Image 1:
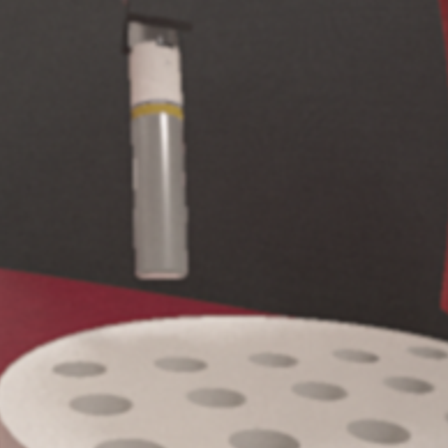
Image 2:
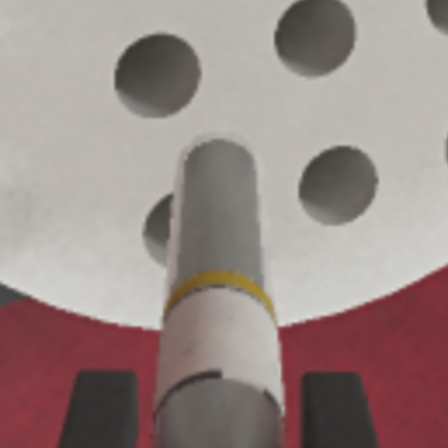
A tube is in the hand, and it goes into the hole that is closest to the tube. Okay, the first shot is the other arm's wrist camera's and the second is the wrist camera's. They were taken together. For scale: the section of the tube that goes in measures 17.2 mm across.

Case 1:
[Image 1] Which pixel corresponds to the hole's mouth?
(180, 364)

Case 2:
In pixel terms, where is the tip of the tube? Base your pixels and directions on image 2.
(219, 171)

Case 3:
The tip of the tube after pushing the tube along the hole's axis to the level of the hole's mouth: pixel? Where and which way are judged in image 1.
(158, 368)

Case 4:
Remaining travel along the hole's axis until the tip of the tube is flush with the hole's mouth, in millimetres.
32.4 mm

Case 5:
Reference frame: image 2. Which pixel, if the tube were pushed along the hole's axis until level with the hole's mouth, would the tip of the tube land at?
(179, 111)

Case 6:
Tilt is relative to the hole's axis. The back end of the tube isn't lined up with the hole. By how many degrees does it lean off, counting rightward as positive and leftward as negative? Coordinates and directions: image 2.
-15.8°

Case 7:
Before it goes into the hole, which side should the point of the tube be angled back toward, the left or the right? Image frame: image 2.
It should be angled back toward the left.

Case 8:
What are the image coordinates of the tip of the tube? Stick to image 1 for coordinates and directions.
(161, 276)

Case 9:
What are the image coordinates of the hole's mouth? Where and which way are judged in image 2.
(157, 76)

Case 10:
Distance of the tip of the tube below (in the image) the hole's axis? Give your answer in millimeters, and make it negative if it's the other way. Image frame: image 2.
8.5

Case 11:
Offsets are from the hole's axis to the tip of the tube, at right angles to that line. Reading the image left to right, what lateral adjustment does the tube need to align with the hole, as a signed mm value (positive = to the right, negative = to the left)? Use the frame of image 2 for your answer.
-4.8 mm

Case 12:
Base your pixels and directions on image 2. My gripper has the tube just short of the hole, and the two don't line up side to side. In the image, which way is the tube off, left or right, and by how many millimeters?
Right, 4.8 mm

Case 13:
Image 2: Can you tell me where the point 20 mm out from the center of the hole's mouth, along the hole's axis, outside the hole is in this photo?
(180, 109)
